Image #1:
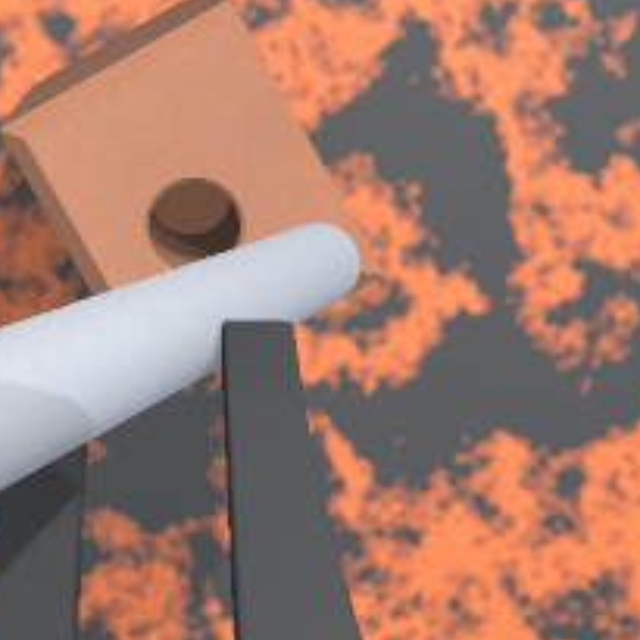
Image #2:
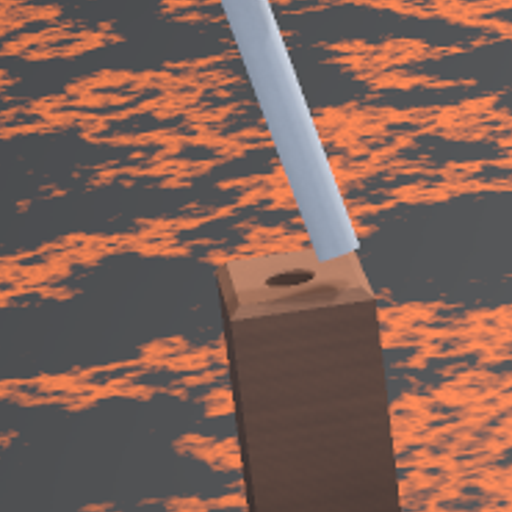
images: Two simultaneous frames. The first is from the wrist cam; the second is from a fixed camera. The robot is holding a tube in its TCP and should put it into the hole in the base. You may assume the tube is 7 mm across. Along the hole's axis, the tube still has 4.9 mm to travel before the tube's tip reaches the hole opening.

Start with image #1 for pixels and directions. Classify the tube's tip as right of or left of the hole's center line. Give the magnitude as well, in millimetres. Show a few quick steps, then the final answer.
Tip at (319, 263), hole at (193, 228)
Gap along the axis ≈ 4.9 mm
Pushed straight in, it lands at (314, 253)
Its miss has a component of 120.5 px right
Scale that way ≈ 11.49 px/mm
Offset = 120.5 / 11.49 = 10.5 mm
Answer: 10.5 mm right
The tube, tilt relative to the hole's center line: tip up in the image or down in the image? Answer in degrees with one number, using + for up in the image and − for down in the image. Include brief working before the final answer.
Tip at (319, 263)
50 mm back along its center line: (140, 343)
If it were straight, that would be at (393, 419)
The difference has a component of 66.5 px up in the image
At about 16.85 px/mm, that's 66.5 / 16.85 = 3.9 mm
Its tail end leans asin(3.9 / 50) = 4° that way, so its tip points down in the image
Answer: -4
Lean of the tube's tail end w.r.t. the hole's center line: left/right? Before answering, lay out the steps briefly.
Tip at (319, 263)
50 mm back along its center line: (140, 343)
If it were straight, that would be at (393, 419)
The difference has a component of 251.0 px left
At about 17.14 px/mm, that's 251.0 / 17.14 = 14.6 mm
Its tail end leans asin(14.6 / 50) = 17° that way, so its tip points right
Answer: left
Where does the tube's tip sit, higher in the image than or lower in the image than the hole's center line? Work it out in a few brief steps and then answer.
Tip at (319, 263), hole at (193, 228)
Gap along the axis ≈ 4.9 mm
Pushed straight in, it lands at (314, 253)
Its miss has a component of 25.5 px down in the image
Scale that way ≈ 11.37 px/mm
Offset = 25.5 / 11.37 = 2.2 mm
Answer: lower
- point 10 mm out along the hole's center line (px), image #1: (196, 247)
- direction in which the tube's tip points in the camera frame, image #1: [0.29, 0.00, 0.96]
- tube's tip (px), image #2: (339, 253)
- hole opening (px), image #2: (288, 277)
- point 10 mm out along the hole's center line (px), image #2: (281, 219)
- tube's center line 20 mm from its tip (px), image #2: (295, 136)
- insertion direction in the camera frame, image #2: [0.10, 0.95, 0.30]
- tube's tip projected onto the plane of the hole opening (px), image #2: (342, 283)
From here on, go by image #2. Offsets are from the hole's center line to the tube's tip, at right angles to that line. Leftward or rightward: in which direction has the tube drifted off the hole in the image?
Rightward
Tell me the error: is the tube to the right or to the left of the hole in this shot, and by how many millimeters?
To the right, 8.5 millimeters
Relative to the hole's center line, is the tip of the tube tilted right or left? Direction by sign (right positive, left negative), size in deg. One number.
13
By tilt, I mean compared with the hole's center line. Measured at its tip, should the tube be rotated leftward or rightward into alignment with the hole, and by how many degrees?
Leftward, 13°
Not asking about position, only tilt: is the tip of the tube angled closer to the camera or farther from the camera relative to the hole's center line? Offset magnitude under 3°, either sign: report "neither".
closer
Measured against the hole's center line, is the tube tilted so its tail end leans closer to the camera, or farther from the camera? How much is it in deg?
12° farther
